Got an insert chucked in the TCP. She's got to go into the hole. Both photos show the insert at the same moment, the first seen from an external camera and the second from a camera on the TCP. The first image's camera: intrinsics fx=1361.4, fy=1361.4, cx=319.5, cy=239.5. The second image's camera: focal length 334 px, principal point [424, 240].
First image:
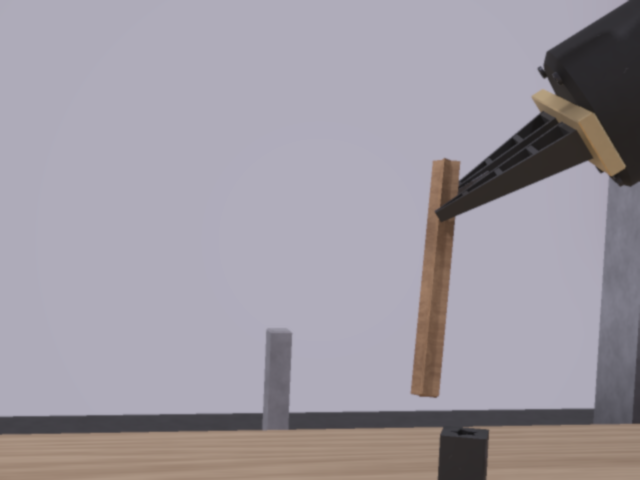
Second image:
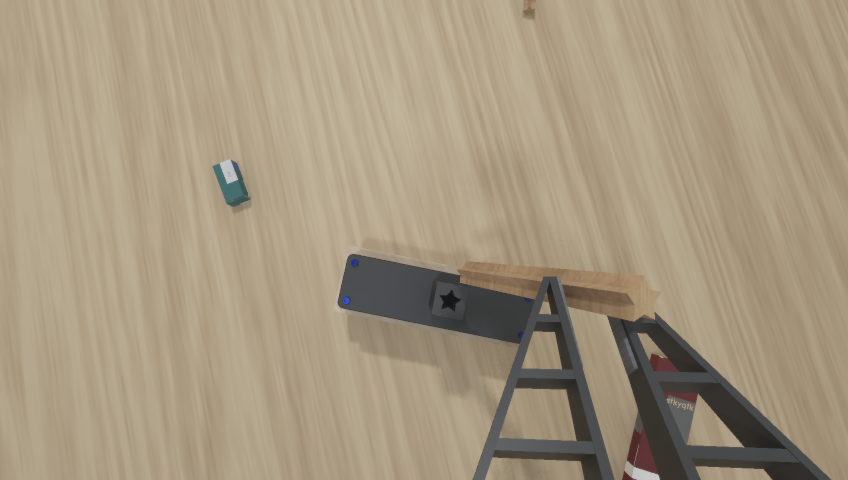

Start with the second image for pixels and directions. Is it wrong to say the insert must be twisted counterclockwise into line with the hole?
Yes
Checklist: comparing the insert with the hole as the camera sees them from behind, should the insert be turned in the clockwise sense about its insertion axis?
Yes
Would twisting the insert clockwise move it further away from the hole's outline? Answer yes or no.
No
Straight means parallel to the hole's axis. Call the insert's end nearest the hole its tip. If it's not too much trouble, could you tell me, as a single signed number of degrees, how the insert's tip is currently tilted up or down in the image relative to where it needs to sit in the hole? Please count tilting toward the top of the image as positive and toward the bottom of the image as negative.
+4°
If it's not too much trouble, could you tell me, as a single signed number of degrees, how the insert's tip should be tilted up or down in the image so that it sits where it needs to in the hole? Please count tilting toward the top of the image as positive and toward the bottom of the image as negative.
-4°
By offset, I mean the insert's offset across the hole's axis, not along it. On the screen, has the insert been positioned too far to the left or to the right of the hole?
It has been positioned too far to the right.
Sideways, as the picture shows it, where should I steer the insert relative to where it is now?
Further left
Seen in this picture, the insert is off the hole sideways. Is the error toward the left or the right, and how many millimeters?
Toward the right, 6.5 mm
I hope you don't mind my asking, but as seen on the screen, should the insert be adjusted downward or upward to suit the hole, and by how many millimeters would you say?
Downward, 13.8 mm
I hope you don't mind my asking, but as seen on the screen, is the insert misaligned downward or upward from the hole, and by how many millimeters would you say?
Upward, 13.8 mm
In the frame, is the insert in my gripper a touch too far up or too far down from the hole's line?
up
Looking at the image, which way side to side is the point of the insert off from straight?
Left
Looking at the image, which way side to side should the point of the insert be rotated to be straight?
Right
